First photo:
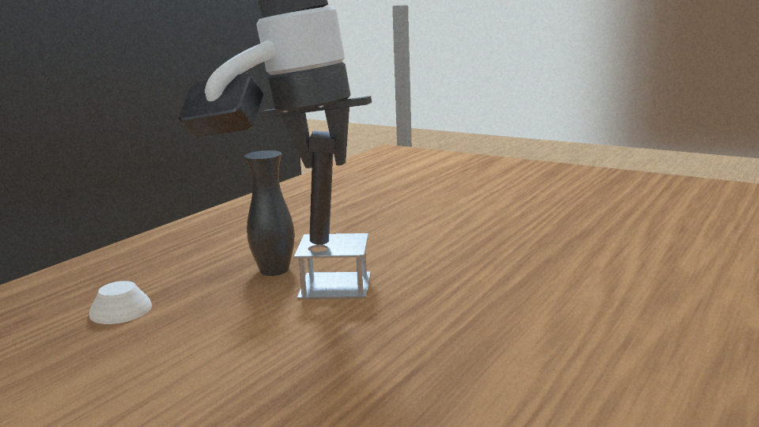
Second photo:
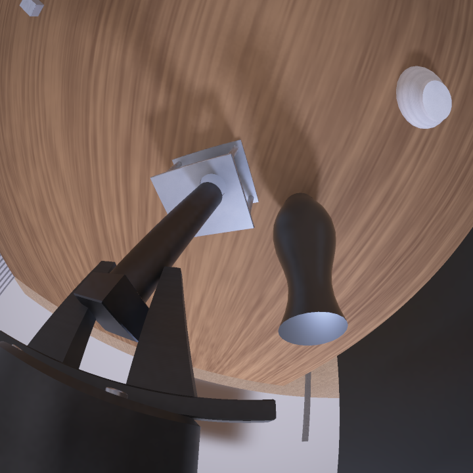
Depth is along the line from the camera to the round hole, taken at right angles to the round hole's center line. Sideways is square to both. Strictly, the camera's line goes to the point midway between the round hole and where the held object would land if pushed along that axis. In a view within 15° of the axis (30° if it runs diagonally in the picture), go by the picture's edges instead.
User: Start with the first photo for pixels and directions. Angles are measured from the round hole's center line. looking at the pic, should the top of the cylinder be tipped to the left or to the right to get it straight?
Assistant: left
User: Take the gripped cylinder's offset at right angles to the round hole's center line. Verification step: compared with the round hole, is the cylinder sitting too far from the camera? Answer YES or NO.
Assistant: YES
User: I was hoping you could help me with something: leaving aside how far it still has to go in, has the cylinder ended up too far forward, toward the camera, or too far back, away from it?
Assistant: back
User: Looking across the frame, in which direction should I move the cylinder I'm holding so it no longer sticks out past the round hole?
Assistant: To the left.
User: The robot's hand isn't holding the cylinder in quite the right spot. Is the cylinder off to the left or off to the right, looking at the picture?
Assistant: It's off to the right.
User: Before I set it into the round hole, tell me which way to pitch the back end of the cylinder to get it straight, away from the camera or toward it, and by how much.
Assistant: Away from the camera by 5°
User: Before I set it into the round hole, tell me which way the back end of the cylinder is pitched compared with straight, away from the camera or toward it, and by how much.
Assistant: Toward the camera by 5°
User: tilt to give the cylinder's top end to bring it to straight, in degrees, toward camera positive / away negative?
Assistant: -5°
